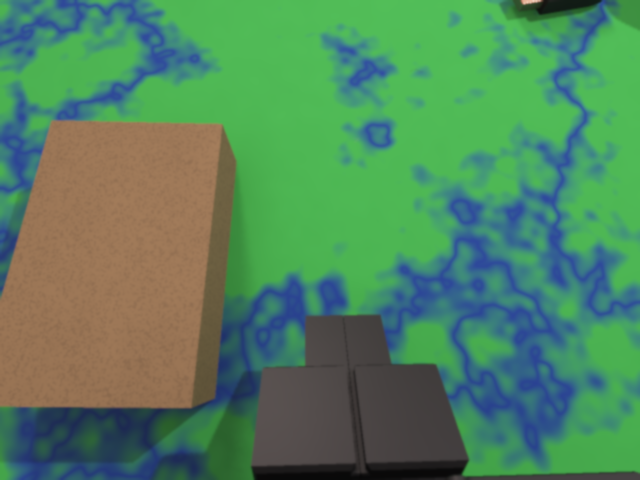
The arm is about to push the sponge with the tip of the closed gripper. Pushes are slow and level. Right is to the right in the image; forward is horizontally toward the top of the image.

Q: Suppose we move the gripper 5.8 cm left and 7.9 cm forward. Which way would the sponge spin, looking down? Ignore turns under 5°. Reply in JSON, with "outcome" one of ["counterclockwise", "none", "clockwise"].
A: {"outcome": "counterclockwise"}
